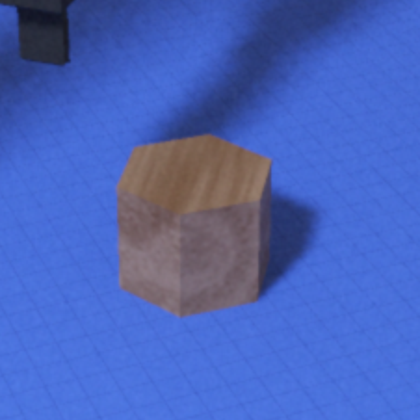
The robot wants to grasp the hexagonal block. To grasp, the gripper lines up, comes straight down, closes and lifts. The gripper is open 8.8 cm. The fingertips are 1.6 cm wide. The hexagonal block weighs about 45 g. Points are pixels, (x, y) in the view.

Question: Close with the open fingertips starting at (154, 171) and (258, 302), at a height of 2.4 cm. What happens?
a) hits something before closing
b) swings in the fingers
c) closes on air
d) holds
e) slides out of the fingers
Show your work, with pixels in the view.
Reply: Way in: clear.
The fingers overlap it by 1.6 cm from their tips.
Width at the pads: 4.6 cm
Once gripped, the pads press on it head-on.
Weight: about 45 g
Center of mass: (195, 224), 0.2 cm horizontally from the middle of where it's gripped
The pads can hold that.
Answer: d
